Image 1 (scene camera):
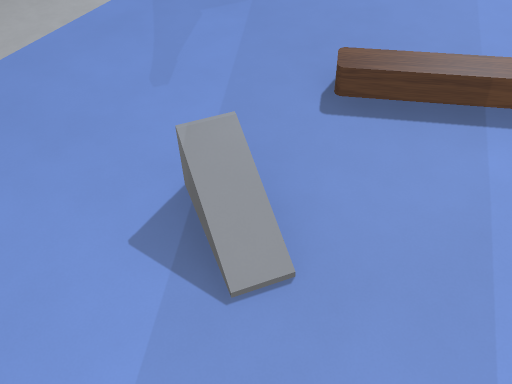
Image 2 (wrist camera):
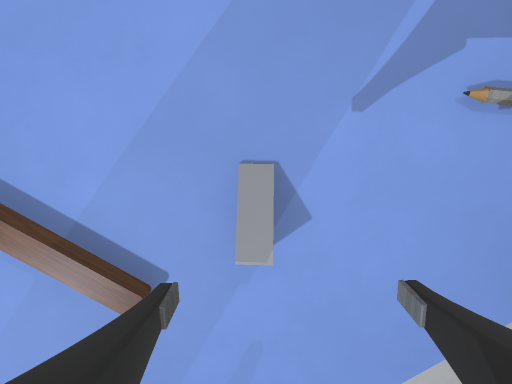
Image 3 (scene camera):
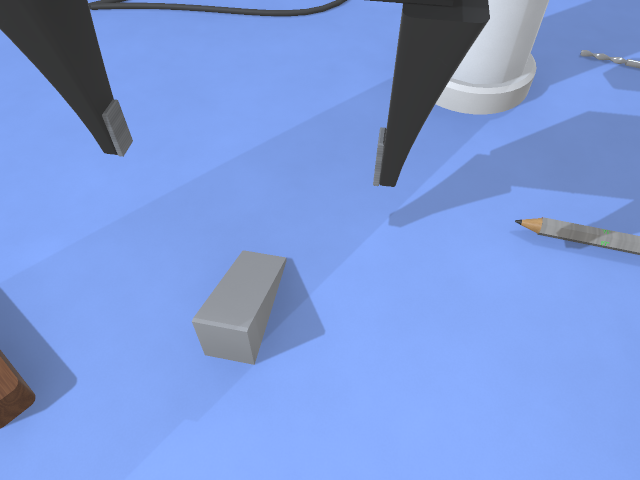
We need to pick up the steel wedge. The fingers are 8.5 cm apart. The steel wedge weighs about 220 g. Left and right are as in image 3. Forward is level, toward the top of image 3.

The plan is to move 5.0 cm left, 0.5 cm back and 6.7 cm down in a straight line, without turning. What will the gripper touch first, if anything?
Nothing
